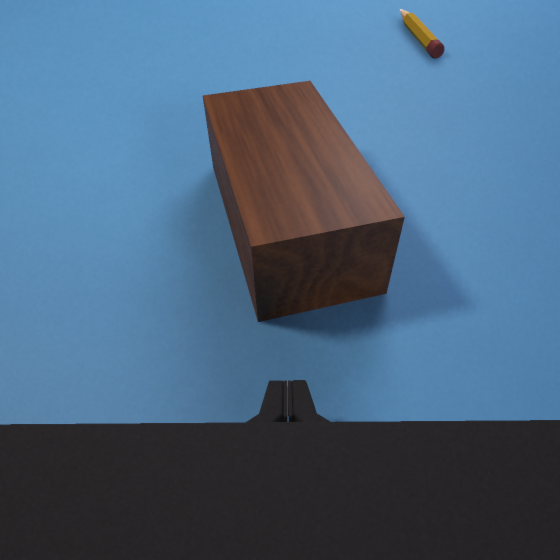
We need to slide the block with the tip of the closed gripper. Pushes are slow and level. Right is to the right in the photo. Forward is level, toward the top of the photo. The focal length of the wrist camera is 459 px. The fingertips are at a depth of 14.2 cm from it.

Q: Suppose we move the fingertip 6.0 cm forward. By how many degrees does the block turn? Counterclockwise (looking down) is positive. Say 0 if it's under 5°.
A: 0

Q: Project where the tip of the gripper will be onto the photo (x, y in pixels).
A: (285, 262)

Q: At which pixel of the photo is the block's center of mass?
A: (287, 186)

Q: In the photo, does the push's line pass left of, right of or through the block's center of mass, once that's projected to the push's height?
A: Through it

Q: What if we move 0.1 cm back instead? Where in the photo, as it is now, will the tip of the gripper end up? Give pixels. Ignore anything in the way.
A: (287, 402)

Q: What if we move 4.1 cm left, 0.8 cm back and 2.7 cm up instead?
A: (127, 379)
